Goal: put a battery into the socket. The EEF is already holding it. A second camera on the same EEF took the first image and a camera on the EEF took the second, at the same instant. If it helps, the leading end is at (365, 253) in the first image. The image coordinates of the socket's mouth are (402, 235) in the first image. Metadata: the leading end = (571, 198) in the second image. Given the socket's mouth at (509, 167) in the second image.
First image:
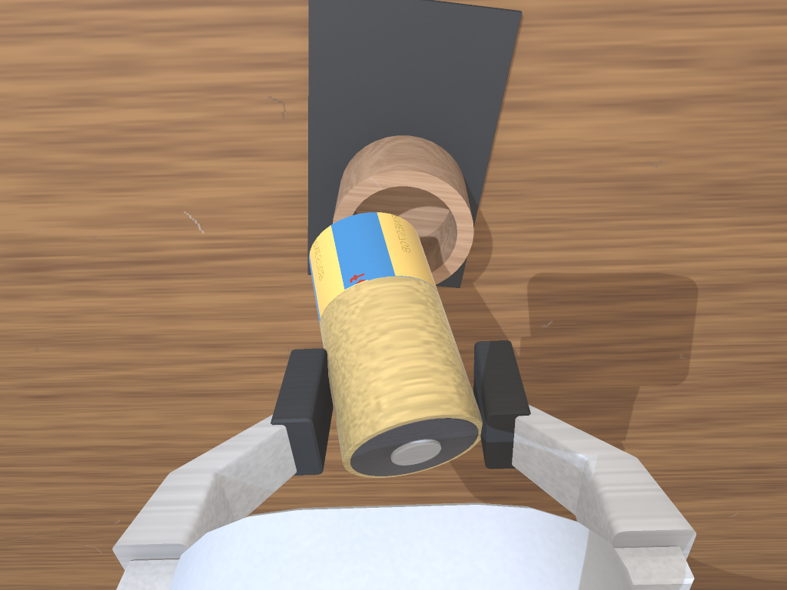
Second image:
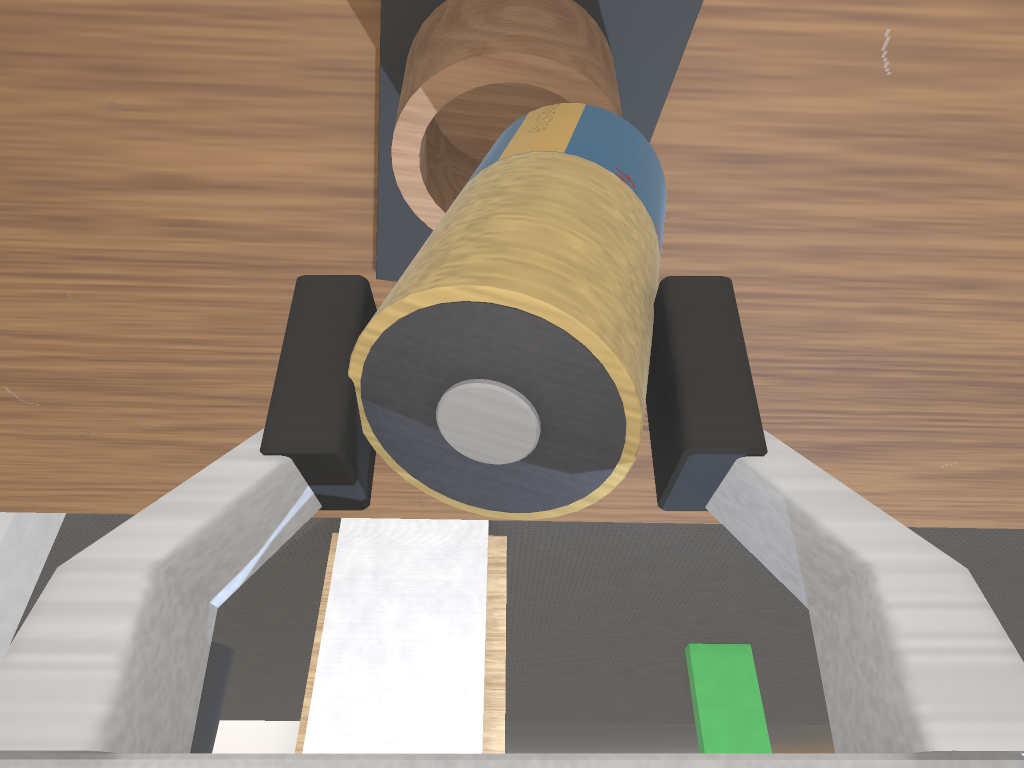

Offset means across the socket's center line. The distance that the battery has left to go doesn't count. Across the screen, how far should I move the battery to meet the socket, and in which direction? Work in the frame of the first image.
11.1 mm to the right

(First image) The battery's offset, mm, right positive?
-11.1 mm

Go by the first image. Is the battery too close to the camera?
No.

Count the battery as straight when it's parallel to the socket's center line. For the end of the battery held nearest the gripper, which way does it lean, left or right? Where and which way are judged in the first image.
right

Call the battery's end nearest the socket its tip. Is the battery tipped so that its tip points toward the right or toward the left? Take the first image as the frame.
Its tip points toward the left.

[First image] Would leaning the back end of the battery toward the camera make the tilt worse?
No

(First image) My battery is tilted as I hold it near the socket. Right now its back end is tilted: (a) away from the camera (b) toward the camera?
a
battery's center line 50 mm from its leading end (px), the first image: (404, 405)
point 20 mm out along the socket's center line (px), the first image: (403, 274)
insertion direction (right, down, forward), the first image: [0.01, -0.61, 0.79]
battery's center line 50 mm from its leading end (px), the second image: (511, 361)
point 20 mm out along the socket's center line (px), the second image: (509, 240)
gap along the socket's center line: 8.7 mm
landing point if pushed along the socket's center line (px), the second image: (569, 168)
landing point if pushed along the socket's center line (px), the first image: (366, 237)
